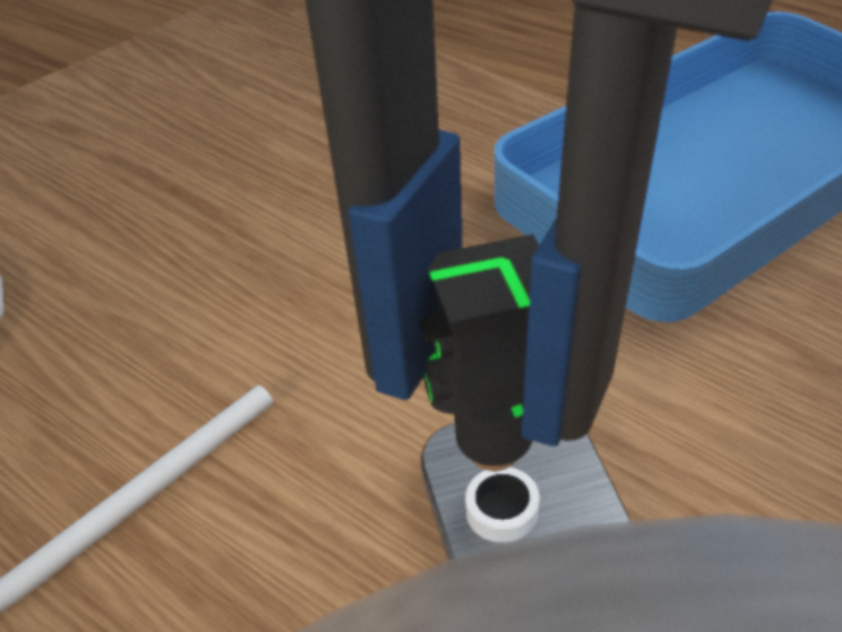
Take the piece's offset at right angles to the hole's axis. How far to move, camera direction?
4.2 mm away from the camera.

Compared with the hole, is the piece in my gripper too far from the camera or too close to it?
It's too close to the camera.

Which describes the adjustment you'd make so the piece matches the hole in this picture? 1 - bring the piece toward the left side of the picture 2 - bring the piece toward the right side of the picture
2
